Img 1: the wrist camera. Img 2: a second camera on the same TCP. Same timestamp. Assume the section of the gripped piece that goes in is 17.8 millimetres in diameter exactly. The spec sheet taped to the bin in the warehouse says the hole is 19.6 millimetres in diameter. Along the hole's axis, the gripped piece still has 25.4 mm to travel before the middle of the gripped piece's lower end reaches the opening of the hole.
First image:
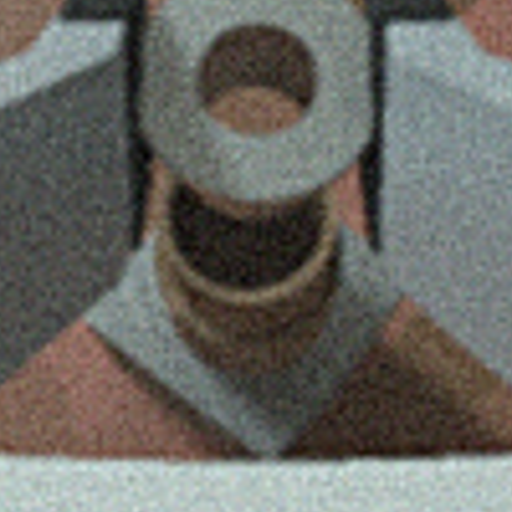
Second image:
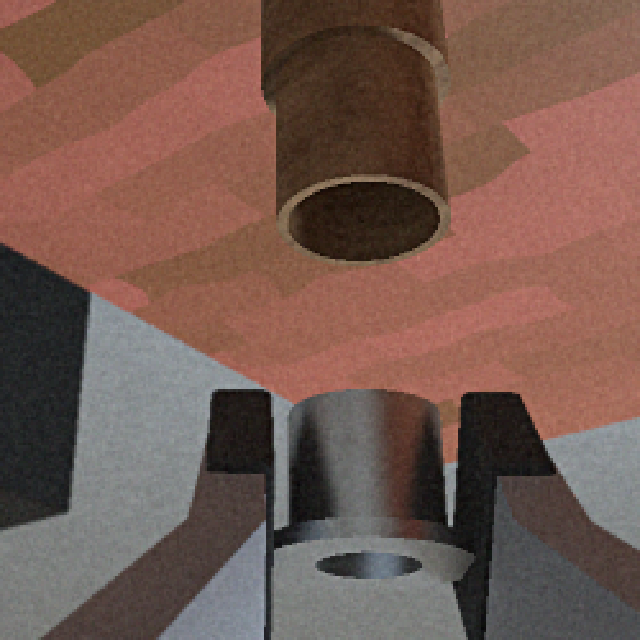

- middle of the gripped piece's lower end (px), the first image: [255, 138]
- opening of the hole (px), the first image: [246, 213]
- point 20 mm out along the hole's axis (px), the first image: [245, 169]
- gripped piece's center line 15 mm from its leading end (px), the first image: [257, 85]
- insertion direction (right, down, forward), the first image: [0.00, 0.46, 0.89]
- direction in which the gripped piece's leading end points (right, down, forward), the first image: [-0.01, 0.50, 0.87]
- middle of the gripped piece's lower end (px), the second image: [364, 416]
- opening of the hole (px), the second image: [363, 223]
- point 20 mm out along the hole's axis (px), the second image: [371, 367]
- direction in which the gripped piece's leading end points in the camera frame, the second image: [0.02, -0.83, 0.55]
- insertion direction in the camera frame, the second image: [0.01, -0.81, 0.59]
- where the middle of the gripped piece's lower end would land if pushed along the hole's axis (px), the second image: [354, 230]
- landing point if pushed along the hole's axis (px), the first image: [255, 199]

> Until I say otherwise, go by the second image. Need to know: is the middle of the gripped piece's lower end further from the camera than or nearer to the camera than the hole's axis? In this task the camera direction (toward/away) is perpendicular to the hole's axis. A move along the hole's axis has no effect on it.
further

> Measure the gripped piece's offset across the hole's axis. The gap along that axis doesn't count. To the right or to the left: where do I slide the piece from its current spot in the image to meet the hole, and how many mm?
To the right, 1 mm

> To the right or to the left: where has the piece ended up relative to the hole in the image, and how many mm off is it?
To the left, 1 mm

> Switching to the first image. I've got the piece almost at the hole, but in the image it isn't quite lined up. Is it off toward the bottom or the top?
top

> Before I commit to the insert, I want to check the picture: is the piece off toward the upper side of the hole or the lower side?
It's off toward the upper side in the picture.
